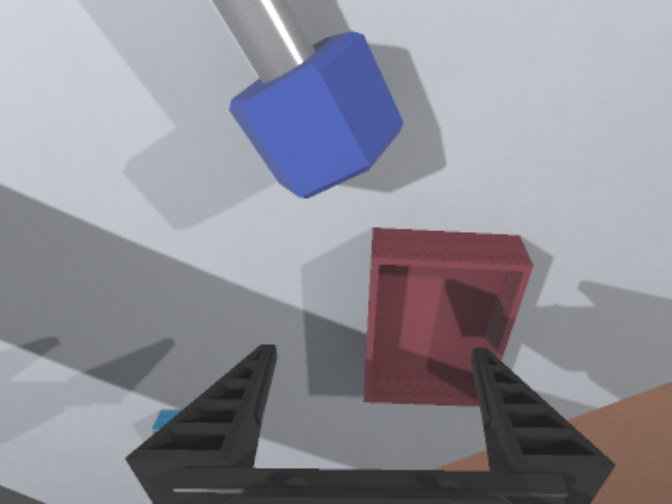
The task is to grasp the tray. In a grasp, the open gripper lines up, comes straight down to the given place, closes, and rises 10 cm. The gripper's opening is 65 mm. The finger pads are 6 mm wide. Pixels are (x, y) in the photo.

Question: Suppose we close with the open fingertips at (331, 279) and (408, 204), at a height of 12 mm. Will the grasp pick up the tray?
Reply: No.
